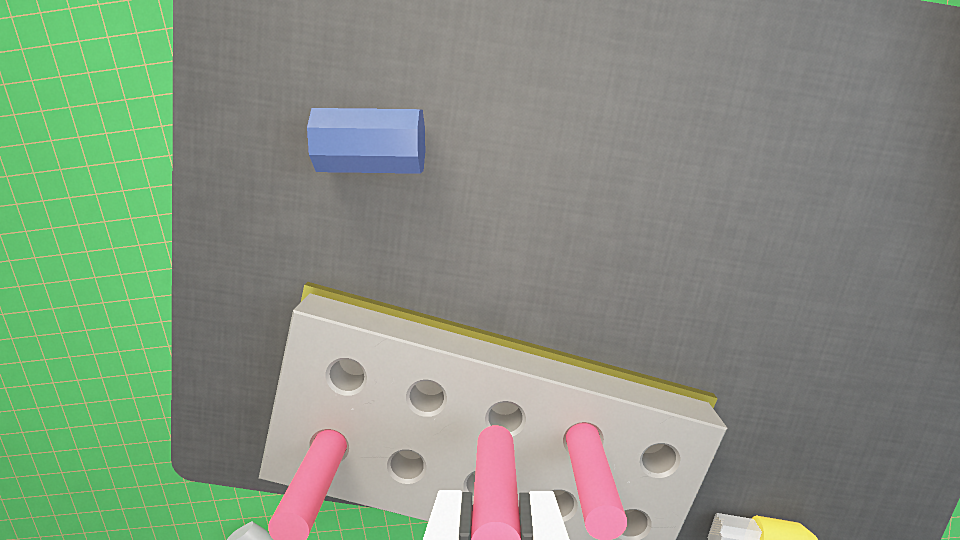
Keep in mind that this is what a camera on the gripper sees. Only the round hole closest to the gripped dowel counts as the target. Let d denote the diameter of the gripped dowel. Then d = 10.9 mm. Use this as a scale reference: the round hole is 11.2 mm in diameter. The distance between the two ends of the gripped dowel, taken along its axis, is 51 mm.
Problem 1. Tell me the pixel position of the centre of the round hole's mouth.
(505, 419)
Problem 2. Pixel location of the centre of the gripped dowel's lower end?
(495, 442)
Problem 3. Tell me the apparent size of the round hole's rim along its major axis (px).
34
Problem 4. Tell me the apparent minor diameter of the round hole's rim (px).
30
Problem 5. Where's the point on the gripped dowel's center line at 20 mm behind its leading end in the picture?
(495, 474)
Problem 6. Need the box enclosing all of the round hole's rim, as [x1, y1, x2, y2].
[488, 404, 522, 434]
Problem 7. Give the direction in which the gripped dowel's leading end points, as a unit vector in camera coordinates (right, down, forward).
[0.03, -0.12, 0.99]
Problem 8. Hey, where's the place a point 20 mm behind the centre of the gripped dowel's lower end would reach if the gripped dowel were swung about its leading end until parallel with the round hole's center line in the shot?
(495, 485)
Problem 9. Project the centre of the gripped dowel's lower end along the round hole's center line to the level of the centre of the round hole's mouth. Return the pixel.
(495, 419)
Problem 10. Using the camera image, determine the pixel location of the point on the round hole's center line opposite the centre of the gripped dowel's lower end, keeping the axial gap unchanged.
(506, 442)
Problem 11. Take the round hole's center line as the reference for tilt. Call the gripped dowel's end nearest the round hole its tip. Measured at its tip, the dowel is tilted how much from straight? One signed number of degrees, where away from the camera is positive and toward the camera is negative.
+8.5°
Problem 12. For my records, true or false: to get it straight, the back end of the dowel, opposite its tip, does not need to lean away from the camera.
False
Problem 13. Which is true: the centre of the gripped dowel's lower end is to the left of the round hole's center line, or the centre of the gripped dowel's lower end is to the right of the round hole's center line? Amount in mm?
3.3 mm left
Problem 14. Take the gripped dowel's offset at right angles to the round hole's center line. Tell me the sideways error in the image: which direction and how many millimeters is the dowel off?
Left, 3.3 mm
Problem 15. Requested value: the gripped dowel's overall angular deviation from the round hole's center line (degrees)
8.5
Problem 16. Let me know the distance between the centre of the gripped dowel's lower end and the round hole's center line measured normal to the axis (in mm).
3.3
